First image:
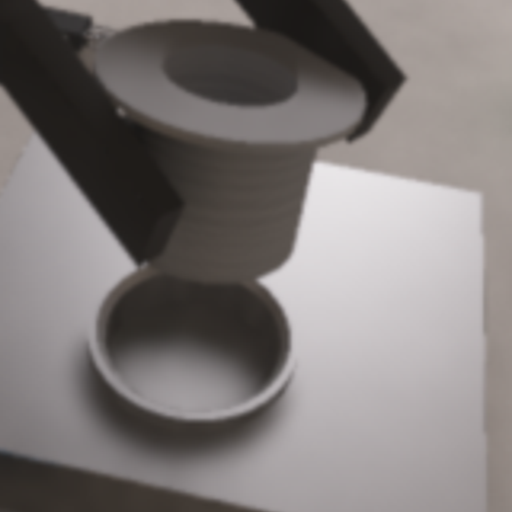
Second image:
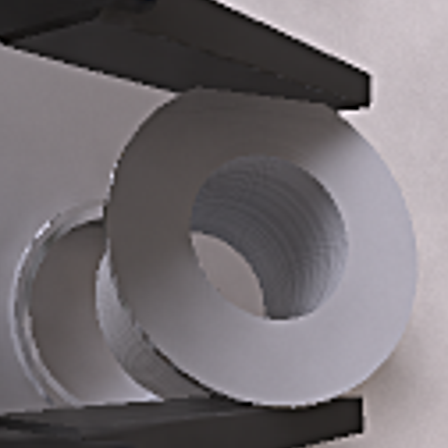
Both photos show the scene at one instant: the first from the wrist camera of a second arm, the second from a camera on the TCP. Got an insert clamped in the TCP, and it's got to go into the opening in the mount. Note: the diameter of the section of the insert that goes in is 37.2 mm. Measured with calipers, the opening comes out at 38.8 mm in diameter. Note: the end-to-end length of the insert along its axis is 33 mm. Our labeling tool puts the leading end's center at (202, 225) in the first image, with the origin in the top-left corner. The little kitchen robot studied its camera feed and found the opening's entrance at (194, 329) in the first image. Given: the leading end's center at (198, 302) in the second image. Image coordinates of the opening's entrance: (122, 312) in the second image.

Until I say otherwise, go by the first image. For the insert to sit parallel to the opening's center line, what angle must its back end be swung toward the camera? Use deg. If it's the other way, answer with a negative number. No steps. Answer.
11
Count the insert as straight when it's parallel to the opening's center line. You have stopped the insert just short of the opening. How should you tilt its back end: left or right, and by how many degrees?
Left, 3°
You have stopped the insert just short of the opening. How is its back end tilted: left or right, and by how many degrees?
Right, 3°
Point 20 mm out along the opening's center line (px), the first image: (201, 265)
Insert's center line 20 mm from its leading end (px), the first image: (218, 137)
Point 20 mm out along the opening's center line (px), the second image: (160, 300)
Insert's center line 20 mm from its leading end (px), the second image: (238, 264)
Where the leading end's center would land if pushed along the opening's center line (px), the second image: (127, 321)
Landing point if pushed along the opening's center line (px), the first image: (190, 337)
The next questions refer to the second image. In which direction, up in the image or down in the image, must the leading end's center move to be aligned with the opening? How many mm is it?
Up, 2.1 mm
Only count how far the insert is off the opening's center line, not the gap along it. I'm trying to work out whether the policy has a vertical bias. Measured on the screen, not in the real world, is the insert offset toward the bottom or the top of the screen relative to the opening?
Bottom
